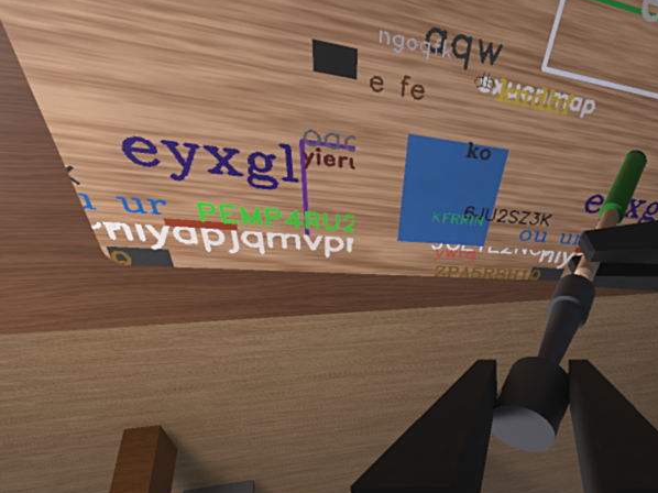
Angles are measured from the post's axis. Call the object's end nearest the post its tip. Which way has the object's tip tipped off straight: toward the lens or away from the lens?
Away from the lens, by 4°.

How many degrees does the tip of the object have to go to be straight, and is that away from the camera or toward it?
4°, toward the camera

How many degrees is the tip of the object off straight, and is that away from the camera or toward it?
4°, away from the camera

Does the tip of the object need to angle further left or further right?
Further right

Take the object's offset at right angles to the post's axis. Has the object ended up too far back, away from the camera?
No

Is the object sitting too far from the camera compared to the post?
No

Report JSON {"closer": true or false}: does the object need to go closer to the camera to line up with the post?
{"closer": false}
